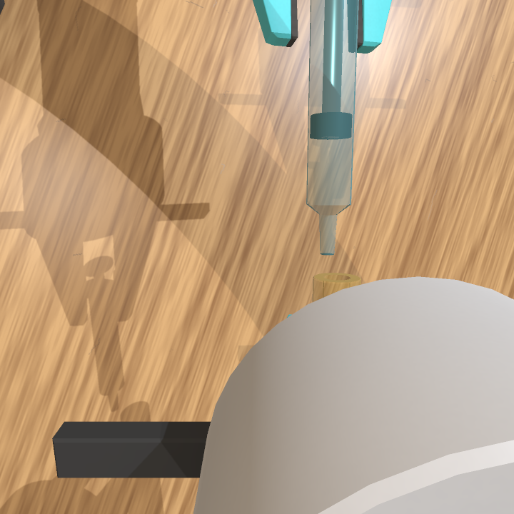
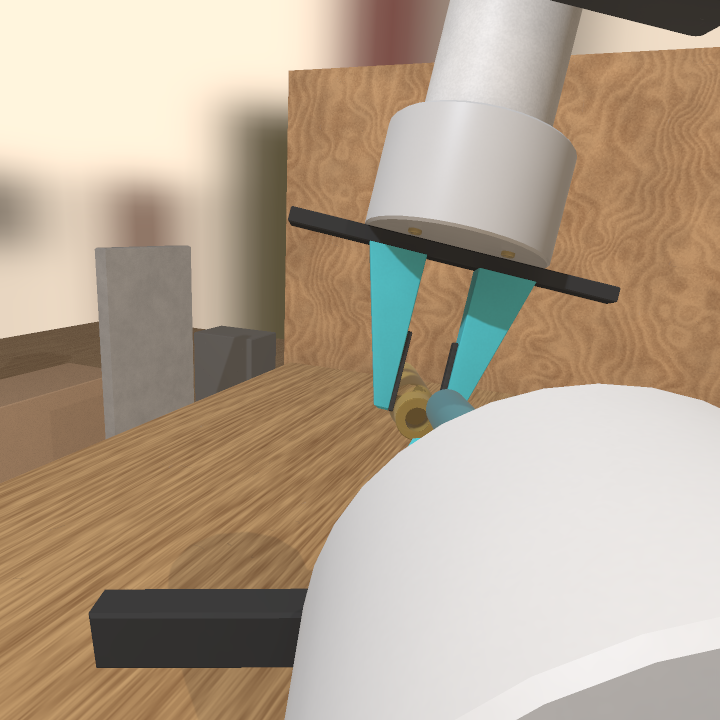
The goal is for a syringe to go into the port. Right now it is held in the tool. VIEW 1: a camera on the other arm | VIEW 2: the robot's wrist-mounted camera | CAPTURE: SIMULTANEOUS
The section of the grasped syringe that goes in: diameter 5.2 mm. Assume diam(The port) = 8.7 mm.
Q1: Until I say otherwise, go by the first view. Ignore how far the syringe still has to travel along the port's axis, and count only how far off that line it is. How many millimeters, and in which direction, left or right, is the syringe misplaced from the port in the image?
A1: 3.3 mm, left
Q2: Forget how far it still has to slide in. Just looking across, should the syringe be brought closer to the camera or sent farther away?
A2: farther away
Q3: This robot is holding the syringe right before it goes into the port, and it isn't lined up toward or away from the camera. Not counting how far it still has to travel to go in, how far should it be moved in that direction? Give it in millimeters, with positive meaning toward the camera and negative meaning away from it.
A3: -10.4 mm
